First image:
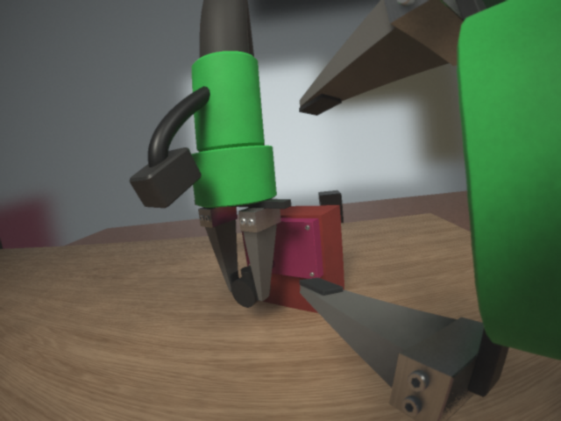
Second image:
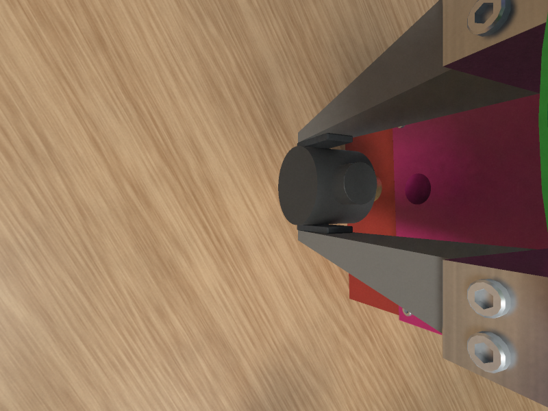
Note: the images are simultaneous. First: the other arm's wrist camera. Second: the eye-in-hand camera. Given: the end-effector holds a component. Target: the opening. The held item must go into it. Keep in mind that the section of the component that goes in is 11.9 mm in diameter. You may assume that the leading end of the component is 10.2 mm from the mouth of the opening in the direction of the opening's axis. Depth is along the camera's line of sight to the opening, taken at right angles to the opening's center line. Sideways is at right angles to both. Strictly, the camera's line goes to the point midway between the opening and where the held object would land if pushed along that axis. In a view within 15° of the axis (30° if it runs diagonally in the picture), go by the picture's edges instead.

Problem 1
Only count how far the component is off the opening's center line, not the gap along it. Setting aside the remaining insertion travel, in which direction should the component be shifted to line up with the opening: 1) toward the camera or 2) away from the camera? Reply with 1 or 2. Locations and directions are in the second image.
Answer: 1

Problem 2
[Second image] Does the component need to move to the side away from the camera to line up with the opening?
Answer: No

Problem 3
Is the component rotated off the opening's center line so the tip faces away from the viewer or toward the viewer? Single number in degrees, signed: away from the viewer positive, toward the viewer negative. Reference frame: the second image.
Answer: 0

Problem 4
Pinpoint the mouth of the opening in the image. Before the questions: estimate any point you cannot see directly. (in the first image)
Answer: (270, 263)

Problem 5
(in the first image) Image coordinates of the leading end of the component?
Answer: (265, 278)

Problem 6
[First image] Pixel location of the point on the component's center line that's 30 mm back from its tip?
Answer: (247, 291)

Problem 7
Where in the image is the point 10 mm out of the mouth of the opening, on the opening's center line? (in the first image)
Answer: (264, 266)

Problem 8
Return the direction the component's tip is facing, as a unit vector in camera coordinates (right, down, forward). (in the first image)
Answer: [0.54, -0.21, 0.81]

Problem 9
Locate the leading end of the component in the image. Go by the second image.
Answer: (372, 188)

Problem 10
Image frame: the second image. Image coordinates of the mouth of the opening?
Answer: (417, 189)

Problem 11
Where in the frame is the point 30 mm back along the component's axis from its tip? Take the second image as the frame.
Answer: (311, 186)

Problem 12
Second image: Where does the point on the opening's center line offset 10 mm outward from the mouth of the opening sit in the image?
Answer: (398, 188)

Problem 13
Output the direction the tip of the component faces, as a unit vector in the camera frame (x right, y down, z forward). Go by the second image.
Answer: [0.90, 0.00, 0.43]

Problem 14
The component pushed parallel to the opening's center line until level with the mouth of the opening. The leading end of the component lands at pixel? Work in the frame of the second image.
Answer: (390, 188)

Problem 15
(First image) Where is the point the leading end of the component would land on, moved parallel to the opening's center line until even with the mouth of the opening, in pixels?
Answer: (270, 275)

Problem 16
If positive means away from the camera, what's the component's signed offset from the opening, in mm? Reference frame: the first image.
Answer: +9.0 mm

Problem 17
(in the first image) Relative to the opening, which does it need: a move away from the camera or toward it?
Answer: toward
